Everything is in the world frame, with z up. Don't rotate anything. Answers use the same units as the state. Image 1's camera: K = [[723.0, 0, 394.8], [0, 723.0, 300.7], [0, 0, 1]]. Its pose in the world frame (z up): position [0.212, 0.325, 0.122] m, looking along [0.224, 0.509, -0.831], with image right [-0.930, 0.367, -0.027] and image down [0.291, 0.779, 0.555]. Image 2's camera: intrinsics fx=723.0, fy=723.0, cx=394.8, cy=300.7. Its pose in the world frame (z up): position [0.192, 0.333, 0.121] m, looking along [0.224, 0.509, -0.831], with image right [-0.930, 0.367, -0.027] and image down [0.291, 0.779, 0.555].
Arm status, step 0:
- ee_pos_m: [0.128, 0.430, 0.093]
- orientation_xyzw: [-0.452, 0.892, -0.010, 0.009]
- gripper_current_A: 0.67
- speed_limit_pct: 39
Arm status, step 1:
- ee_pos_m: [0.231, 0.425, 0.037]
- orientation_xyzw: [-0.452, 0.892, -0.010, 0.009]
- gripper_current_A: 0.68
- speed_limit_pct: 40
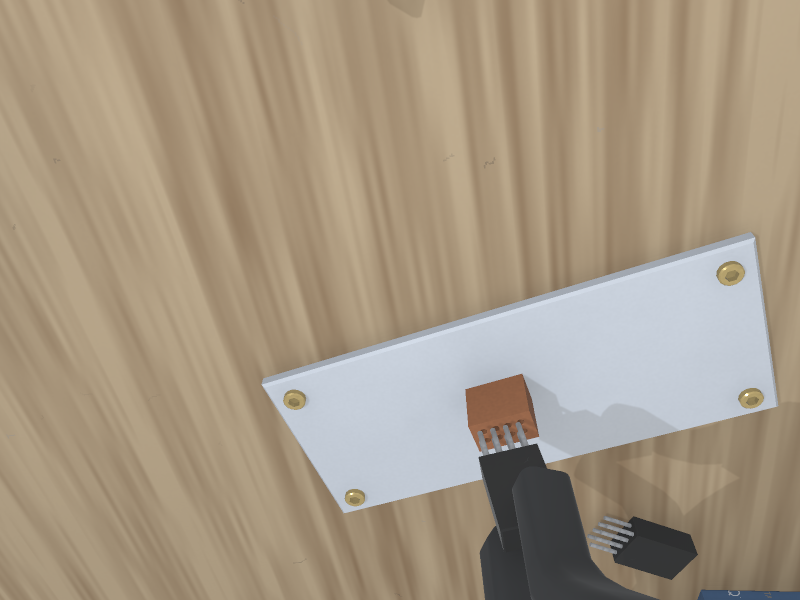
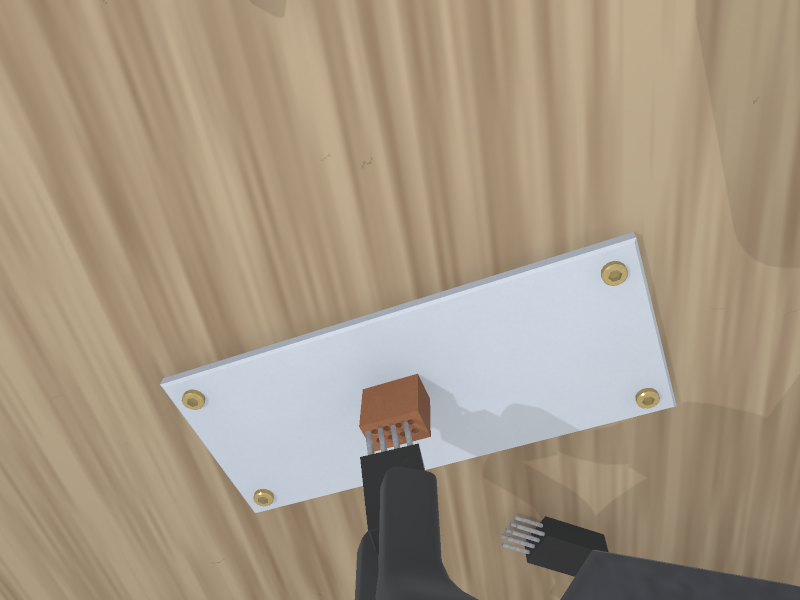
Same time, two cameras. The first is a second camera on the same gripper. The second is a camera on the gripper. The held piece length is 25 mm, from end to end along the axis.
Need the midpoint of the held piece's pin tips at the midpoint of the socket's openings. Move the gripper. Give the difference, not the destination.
[0.000, 0.003, -0.003]
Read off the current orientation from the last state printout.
[-0.452, 0.892, -0.010, 0.009]
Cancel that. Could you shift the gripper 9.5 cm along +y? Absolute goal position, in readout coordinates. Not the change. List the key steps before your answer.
Now at [0.231, 0.425, 0.037]
Move by [0.000, 0.095, 0.000]
x: 0.231 + 0.000 = 0.231
y: 0.425 + 0.095 = 0.520
z: 0.037 + 0.000 = 0.037
Answer: [0.231, 0.520, 0.037]
